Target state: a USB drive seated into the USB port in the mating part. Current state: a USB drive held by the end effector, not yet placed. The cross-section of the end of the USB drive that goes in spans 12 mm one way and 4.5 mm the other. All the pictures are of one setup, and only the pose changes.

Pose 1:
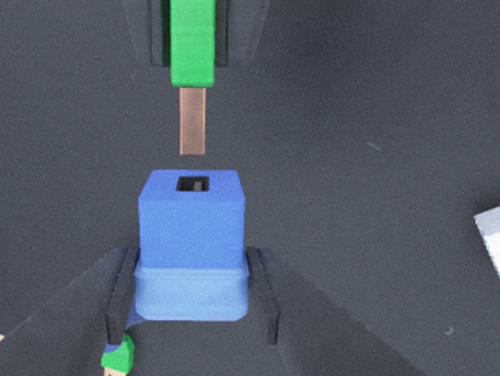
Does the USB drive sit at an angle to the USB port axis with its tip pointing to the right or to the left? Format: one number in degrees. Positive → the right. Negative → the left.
0

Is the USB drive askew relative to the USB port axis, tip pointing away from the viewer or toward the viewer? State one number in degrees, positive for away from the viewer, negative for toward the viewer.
0

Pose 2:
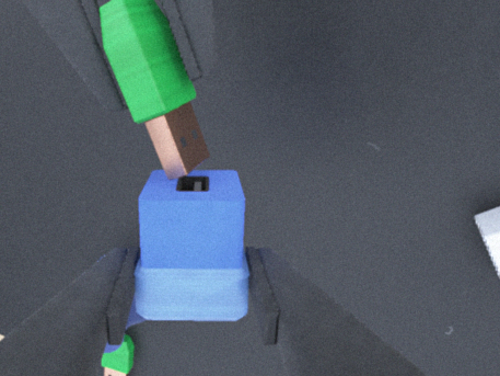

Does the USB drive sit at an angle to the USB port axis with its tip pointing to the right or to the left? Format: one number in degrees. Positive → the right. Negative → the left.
21

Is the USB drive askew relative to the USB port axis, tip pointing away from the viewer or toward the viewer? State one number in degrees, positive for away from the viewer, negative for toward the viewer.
0

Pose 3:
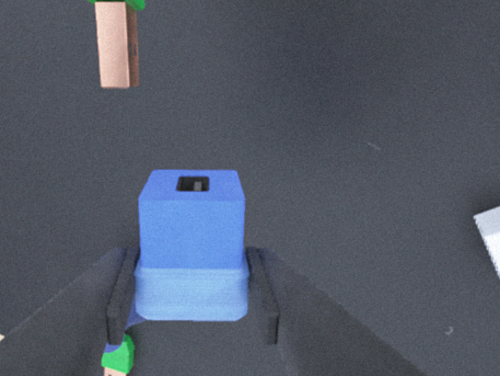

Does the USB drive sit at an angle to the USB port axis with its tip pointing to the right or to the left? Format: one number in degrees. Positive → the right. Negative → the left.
0

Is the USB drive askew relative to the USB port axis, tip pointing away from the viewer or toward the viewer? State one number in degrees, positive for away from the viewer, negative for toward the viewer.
0

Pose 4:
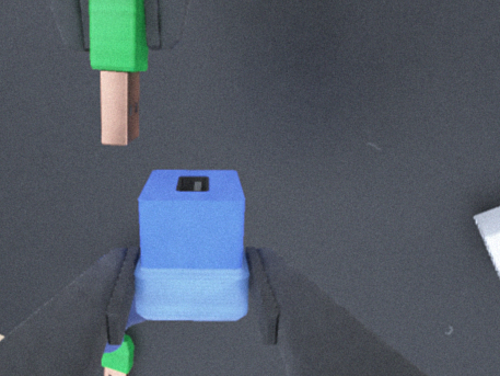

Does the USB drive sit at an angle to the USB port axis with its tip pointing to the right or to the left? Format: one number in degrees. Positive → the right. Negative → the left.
-3

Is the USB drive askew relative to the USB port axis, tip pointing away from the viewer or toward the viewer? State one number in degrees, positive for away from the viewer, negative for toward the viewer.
1

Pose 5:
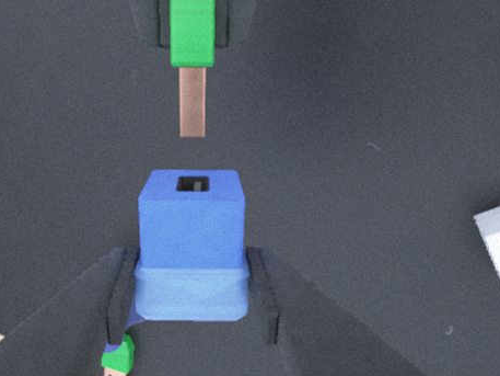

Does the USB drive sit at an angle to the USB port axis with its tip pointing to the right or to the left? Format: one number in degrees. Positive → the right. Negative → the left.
0

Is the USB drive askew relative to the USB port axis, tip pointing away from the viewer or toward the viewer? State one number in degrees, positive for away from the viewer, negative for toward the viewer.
0

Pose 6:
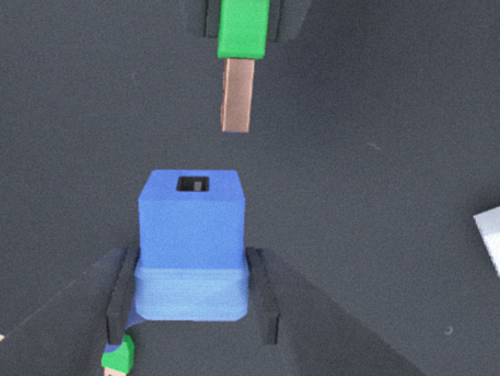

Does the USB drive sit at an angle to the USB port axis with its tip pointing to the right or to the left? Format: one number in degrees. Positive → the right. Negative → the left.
-3

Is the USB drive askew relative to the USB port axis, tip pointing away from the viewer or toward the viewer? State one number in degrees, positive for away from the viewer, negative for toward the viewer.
0

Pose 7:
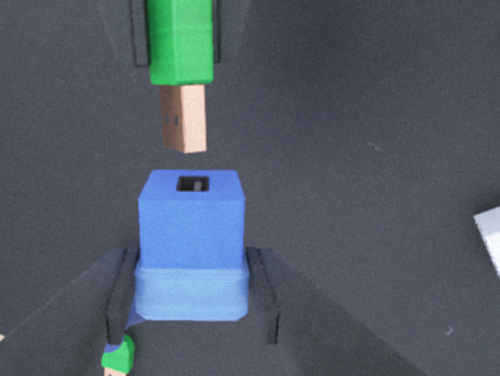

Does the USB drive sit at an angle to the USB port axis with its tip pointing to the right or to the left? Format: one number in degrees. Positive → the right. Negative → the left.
2

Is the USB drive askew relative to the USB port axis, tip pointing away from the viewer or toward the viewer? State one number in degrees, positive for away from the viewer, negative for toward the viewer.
0

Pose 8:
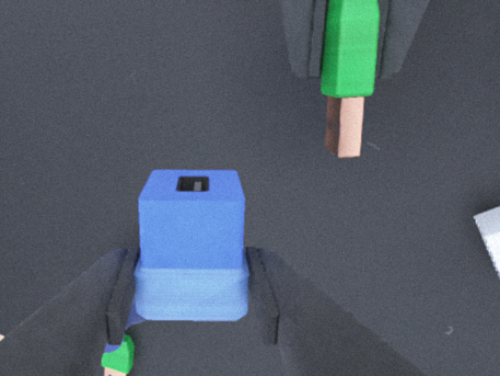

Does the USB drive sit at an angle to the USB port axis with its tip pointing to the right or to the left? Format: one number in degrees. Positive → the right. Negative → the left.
3

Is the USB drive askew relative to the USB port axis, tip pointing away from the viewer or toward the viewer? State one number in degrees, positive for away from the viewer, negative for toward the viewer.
1
